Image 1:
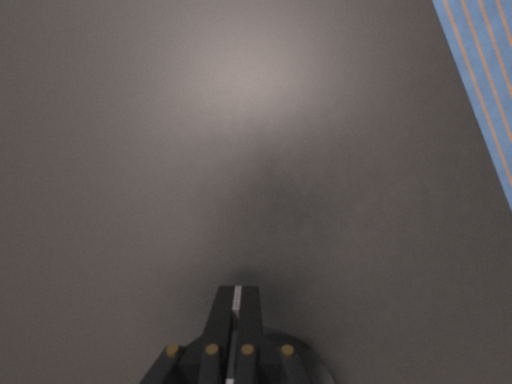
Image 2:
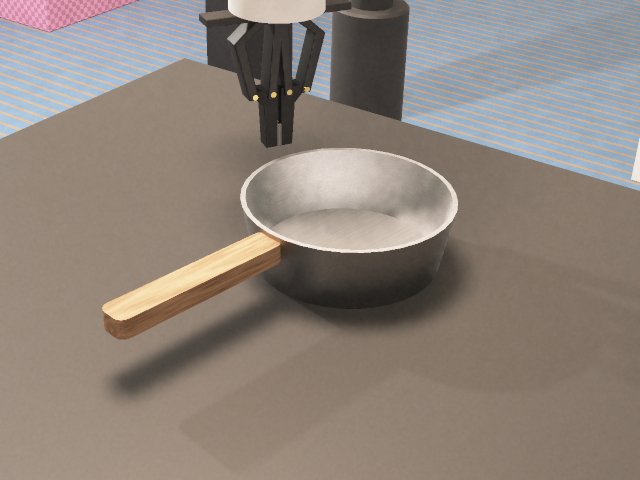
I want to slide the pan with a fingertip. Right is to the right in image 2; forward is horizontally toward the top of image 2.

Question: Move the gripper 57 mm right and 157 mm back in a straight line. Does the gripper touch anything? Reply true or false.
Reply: true
